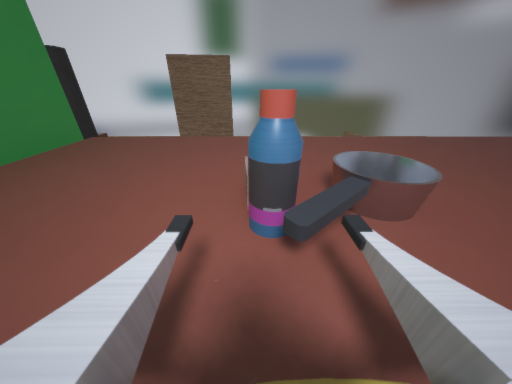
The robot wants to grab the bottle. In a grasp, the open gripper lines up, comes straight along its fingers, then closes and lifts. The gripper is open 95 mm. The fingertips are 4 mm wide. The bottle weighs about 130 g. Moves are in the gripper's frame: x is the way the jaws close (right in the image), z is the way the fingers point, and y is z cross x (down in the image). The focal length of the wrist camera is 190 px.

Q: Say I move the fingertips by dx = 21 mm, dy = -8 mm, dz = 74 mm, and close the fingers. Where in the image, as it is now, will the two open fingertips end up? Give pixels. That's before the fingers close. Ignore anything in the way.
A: [234, 166] and [333, 166]

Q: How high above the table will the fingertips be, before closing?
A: 63 mm

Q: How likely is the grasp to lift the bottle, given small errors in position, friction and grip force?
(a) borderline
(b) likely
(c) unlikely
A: b

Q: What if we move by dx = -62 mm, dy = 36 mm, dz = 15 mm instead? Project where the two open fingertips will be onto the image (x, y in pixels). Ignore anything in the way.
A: [126, 245] and [247, 244]

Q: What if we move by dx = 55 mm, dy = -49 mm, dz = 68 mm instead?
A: [273, 121] and [386, 122]
